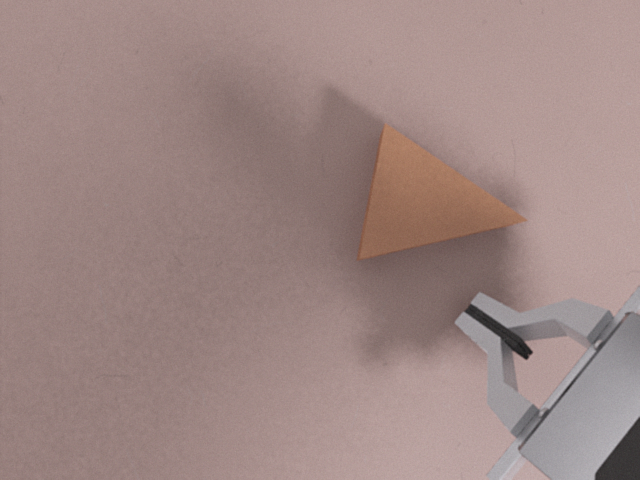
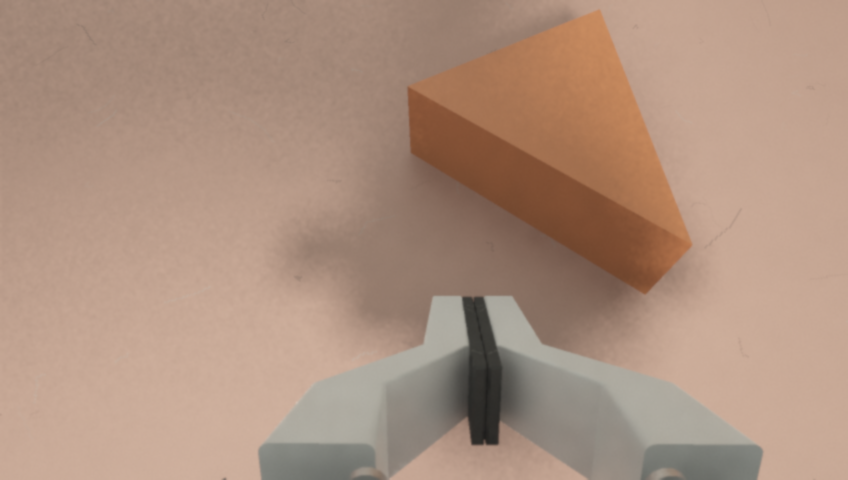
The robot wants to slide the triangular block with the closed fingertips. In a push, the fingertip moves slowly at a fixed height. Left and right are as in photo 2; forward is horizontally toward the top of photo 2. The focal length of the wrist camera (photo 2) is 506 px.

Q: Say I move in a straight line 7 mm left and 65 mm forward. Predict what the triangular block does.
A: It slides, and turns clockwise by about 30° (seen from above).
